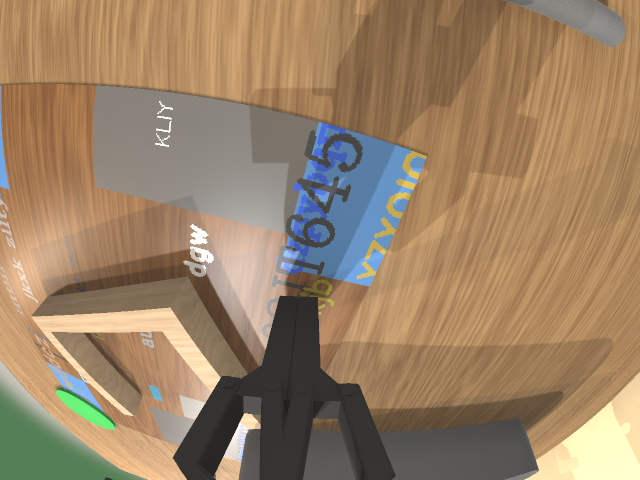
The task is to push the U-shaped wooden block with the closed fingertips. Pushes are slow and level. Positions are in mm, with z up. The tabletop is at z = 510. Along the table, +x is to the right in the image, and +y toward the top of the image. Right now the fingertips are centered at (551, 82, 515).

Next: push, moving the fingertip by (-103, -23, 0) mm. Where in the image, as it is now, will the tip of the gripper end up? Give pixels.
(133, 323)

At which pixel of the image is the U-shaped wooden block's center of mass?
(129, 352)

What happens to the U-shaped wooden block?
It slides, and turns counterclockwise by about 10° (seen from above).
